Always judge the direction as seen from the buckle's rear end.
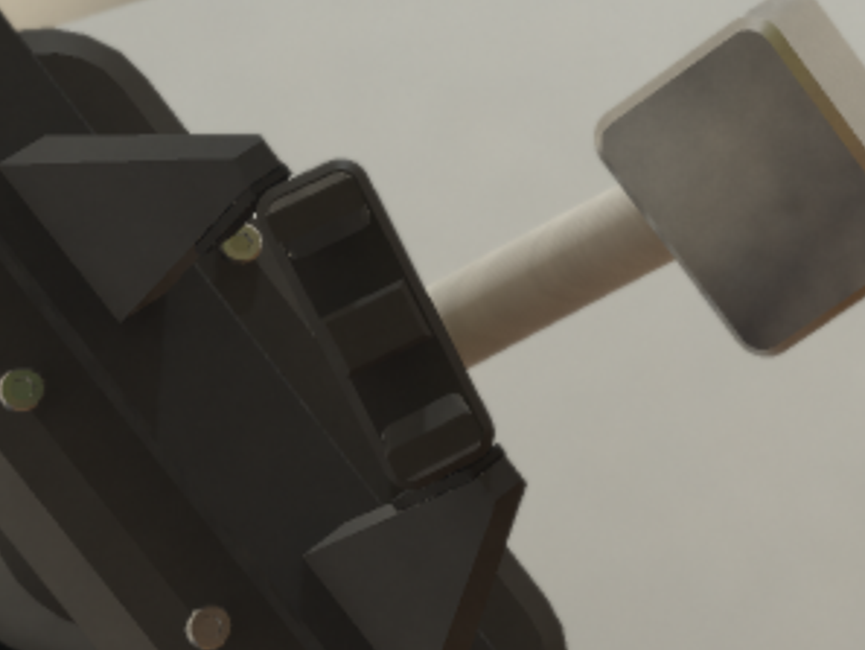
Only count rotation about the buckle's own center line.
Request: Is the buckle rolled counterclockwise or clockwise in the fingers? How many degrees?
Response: 10° counterclockwise
